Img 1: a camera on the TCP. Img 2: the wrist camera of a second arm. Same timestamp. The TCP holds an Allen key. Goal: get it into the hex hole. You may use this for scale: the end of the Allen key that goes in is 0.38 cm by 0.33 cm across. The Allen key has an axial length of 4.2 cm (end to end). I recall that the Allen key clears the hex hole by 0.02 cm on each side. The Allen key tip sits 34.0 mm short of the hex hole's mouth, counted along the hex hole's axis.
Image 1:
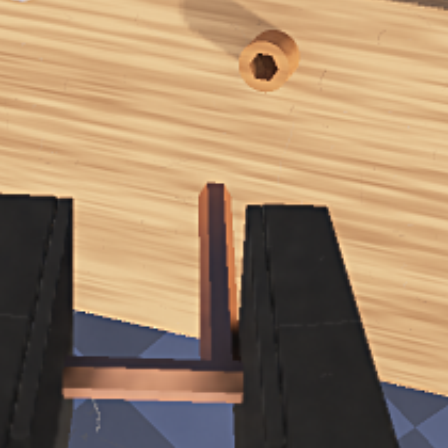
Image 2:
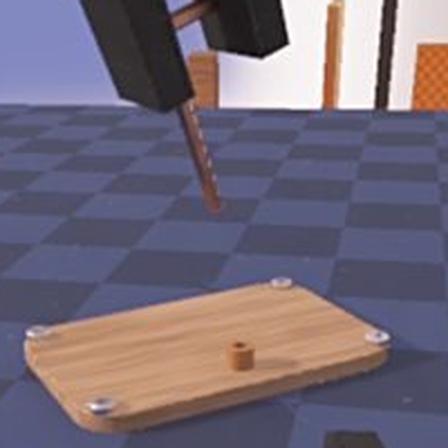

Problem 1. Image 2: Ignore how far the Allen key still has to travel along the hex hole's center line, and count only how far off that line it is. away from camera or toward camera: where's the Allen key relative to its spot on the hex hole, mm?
away from camera, 1.2 mm
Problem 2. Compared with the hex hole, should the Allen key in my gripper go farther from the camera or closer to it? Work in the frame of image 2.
It should go closer to the camera.
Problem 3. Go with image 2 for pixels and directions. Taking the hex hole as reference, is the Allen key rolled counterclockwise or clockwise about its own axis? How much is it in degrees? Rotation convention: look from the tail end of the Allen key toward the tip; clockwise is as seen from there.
counterclockwise, 1°
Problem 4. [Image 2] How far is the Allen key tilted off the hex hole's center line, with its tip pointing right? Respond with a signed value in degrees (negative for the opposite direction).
+17
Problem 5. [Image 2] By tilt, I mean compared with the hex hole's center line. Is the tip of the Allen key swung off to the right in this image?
Yes.
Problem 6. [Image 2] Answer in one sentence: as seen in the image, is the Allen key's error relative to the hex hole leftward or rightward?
Its error is leftward.
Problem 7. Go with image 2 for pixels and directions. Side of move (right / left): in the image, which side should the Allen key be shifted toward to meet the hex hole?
Right
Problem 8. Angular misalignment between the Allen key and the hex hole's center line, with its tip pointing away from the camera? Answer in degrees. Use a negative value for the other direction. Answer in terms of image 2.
+10
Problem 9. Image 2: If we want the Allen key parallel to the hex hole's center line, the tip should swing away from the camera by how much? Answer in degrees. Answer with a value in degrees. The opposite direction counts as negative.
-10
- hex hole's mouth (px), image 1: (263, 67)
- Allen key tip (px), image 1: (214, 195)
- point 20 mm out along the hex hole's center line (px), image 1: (217, 115)
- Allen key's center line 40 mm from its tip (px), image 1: (221, 379)
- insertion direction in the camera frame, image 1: [0.31, -0.44, 0.84]
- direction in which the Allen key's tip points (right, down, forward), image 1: [-0.02, -0.47, 0.88]
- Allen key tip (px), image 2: (216, 208)
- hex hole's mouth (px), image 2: (240, 345)
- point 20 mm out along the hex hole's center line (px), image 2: (241, 268)
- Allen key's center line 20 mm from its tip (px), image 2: (189, 125)
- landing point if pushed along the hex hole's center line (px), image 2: (217, 343)
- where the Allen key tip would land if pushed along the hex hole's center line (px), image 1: (293, 100)
